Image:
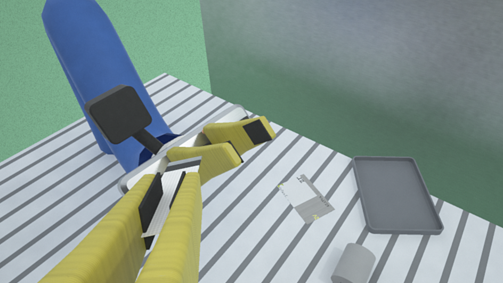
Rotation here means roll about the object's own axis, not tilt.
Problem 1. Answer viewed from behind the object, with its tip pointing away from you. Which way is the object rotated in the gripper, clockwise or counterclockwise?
Counterclockwise
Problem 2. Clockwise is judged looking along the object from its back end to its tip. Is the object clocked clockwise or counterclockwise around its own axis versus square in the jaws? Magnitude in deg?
Counterclockwise, 10°
